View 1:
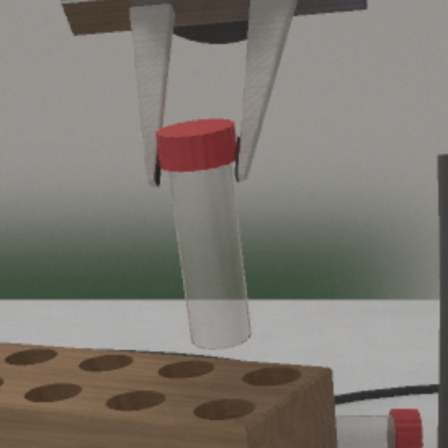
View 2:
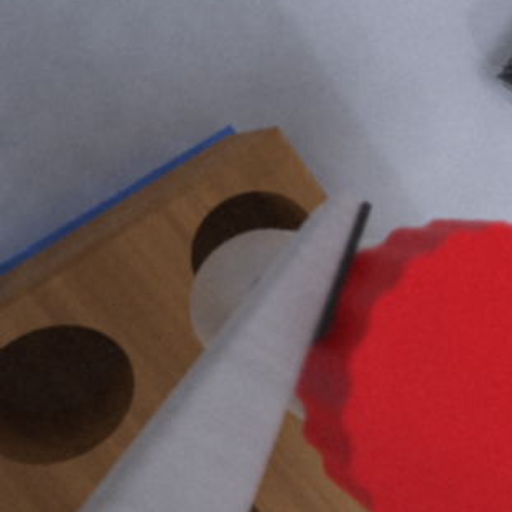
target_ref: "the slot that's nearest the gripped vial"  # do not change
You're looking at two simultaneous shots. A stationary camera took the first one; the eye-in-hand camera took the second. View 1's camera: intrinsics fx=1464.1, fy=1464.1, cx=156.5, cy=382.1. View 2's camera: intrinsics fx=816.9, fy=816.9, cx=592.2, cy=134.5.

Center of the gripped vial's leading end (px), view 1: [221, 339]
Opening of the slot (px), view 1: [224, 409]
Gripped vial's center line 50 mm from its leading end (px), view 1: [204, 205]
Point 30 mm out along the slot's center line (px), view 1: [217, 329]
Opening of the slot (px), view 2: [257, 251]
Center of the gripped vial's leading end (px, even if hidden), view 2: [263, 297]
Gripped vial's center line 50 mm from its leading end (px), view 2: [381, 340]
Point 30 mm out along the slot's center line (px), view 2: [296, 268]
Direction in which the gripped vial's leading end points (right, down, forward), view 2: [-0.59, 0.07, 0.81]
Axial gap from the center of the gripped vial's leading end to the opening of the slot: 24 mm
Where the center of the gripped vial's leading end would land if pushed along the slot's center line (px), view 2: [235, 280]
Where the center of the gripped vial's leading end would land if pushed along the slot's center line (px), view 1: [227, 403]
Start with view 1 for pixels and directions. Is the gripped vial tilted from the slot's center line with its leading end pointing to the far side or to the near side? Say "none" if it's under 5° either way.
none
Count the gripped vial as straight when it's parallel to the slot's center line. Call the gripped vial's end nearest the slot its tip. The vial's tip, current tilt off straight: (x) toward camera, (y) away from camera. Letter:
y
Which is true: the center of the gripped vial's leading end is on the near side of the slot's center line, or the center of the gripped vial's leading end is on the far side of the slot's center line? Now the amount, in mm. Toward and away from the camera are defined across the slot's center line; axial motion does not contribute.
Far side, 6 mm
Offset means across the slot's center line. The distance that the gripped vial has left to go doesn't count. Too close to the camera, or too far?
Too far.
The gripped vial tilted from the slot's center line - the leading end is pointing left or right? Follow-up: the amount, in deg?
Right, 2°
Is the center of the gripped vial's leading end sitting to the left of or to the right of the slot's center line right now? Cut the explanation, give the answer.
Right
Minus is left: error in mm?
1 mm
